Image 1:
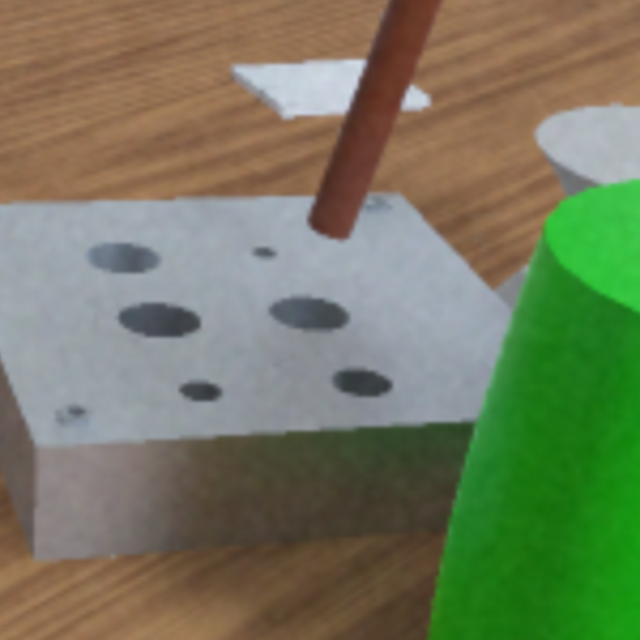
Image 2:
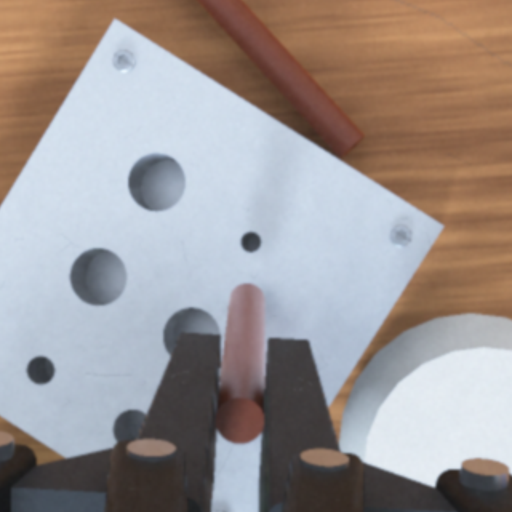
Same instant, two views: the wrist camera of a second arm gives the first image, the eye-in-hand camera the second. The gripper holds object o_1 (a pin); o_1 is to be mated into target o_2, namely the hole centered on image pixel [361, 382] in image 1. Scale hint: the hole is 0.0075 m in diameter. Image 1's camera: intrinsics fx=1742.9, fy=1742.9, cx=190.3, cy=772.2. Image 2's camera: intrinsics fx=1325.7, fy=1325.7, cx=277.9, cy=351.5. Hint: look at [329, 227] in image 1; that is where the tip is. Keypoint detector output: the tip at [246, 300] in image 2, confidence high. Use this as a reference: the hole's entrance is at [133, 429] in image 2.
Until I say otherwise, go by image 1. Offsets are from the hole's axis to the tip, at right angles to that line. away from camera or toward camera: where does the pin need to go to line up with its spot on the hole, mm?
toward camera, 30.9 mm
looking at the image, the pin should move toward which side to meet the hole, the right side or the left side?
the right side
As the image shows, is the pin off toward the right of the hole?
No
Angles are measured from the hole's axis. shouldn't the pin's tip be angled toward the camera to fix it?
yes
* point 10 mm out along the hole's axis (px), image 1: [372, 303]
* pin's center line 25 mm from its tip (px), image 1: [399, 43]
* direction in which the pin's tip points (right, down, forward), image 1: [-0.29, 0.69, 0.66]
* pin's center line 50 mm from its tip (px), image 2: [241, 387]
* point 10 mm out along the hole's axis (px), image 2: [122, 436]
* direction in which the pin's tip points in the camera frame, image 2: [-0.01, -0.27, 0.96]
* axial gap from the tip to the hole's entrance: 0.0068 m
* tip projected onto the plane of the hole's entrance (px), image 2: [250, 300]
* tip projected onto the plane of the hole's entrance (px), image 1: [322, 277]
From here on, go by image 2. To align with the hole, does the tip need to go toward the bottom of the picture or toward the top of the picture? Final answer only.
down
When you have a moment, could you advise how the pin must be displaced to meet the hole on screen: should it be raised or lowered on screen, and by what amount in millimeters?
Lowered, 23.3 mm
